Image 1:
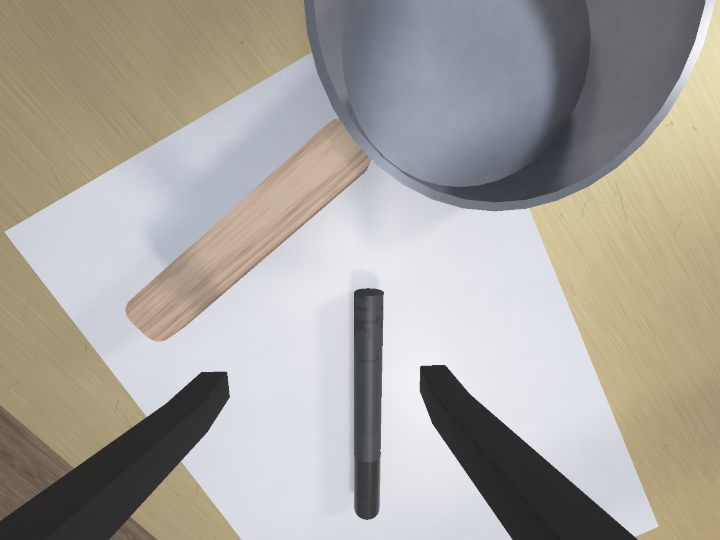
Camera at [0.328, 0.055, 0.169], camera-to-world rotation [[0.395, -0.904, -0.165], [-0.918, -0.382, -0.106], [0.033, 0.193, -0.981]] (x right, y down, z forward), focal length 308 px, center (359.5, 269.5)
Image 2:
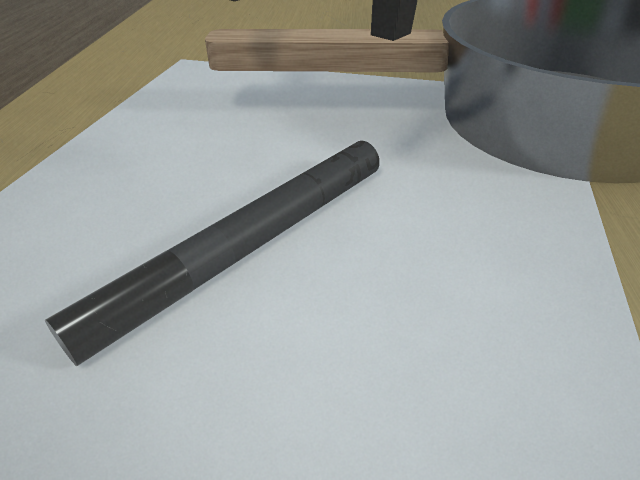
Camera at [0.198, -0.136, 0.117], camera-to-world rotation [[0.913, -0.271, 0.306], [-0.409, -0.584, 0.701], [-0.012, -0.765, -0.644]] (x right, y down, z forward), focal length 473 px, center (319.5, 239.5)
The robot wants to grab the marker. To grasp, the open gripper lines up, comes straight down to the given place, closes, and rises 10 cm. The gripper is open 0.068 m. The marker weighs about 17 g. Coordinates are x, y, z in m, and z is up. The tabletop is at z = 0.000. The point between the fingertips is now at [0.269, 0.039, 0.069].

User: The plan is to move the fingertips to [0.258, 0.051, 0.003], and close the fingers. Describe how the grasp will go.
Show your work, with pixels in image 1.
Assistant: Open fingertips: [246, 329] and [366, 325]
Their height above the table: 0.003 m
Way in: a finger hits the marker at [369, 344].
Answer: A finger hits the marker on the way in.
